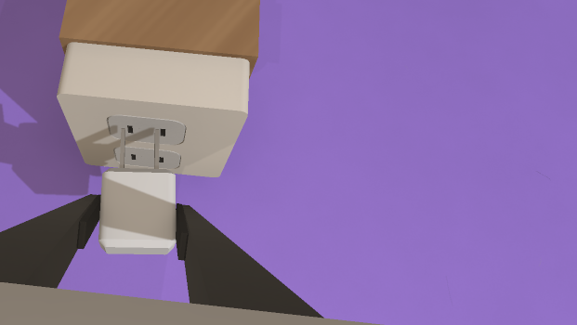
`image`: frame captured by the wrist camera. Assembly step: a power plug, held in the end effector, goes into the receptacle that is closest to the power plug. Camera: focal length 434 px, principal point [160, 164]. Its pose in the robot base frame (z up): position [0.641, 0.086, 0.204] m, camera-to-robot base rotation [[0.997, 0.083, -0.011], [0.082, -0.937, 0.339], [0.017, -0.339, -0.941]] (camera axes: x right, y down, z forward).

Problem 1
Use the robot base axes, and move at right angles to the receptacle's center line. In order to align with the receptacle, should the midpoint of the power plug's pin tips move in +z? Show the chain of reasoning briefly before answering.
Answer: Move right ≈ 2.4 mm, along [1.00, -0.02, -0.07]
Move away from the camera ≈ 2.7 mm, along [-0.07, 0.00, -1.00]
z: 2.4 × -0.07 + 2.7 × -1.0 = -2.9 mm
So: no
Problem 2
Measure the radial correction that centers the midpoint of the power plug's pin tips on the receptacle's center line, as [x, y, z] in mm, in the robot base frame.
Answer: [2.2, 0.0, -2.8]
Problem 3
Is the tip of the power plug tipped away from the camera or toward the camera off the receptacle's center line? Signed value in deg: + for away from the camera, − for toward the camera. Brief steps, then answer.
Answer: If it were straight, the power plug would be seen about 66° from end-on
It's seen about 64° from end-on
Its back end leans 66 - 64 = 2° toward the camera, so its tip points away from the camera
So: 2
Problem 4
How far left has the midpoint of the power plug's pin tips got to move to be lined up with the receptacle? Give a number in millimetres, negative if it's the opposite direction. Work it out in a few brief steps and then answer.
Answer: Tip at [140, 131], receptacle at [146, 131]
Gap along the axis ≈ 1.8 mm
Pushed straight in, it lands at [140, 127]
Its miss has a component of 6.2 px left
Scale that way ≈ 2.6 px/mm
Offset = 6.2 / 2.6 = 2.4 mm
So: -2.4
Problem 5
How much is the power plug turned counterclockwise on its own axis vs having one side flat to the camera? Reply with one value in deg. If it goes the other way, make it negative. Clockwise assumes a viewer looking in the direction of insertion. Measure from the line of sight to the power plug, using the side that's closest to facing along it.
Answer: 0
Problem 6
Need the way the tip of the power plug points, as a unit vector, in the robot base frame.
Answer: [-0.08, 1.00, -0.03]
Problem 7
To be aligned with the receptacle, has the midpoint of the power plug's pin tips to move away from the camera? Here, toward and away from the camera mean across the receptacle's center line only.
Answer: yes
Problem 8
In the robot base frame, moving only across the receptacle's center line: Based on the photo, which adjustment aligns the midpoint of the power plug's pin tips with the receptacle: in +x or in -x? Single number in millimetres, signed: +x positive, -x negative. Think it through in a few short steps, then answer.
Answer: Move right ≈ 2.4 mm, along [1.00, -0.02, -0.07]
Move away from the camera ≈ 2.7 mm, along [-0.07, 0.00, -1.00]
x: 2.4 × 1.0 + 2.7 × -0.07 = 2.2 mm
So: 2.2
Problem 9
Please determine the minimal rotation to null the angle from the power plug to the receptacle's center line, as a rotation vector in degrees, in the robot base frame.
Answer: [2, 0, -5]
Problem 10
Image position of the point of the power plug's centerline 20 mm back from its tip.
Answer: [138, 181]
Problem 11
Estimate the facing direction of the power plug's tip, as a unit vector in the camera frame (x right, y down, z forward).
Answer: [0.01, -0.93, 0.37]
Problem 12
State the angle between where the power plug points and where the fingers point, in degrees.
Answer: 61
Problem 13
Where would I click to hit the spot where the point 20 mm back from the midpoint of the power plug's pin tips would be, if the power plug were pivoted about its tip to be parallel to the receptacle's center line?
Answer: [133, 181]
